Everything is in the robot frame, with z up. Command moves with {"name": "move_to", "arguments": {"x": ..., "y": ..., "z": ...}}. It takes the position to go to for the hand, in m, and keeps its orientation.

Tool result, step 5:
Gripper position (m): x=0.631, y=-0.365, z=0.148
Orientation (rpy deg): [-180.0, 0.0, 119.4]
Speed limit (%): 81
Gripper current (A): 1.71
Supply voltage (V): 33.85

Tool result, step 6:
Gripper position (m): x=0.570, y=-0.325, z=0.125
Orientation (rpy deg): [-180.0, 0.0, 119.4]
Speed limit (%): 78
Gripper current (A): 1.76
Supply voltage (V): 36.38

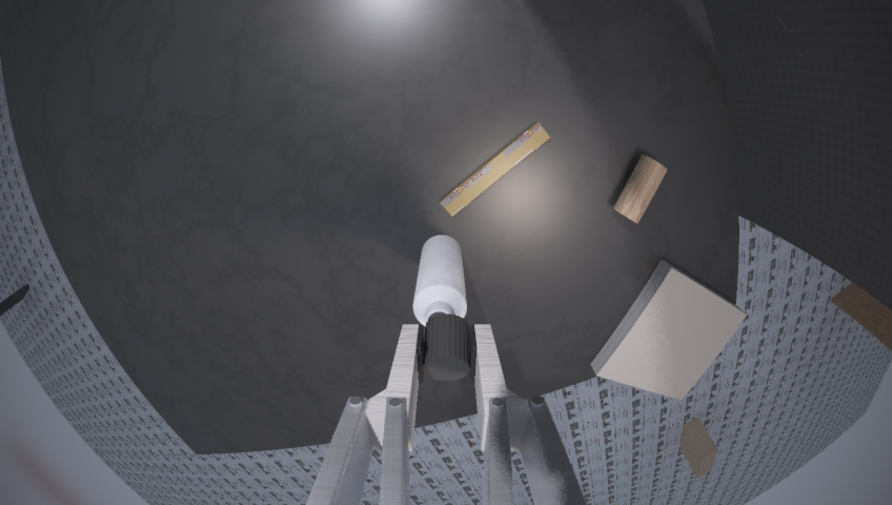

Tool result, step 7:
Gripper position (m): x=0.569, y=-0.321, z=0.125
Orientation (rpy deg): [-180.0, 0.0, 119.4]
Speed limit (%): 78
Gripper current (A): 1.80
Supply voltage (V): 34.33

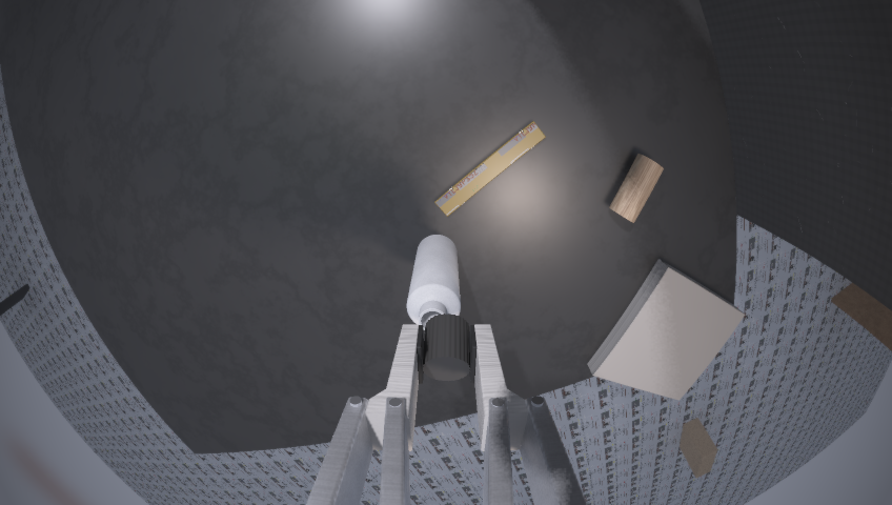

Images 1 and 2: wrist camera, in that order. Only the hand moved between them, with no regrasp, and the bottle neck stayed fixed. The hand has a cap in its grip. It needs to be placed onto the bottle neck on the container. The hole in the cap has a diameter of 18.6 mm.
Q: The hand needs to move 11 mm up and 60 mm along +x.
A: {"name": "move_to", "arguments": {"x": 0.629, "y": -0.321, "z": 0.136}}
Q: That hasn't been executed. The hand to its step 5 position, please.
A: {"name": "move_to", "arguments": {"x": 0.631, "y": -0.365, "z": 0.148}}
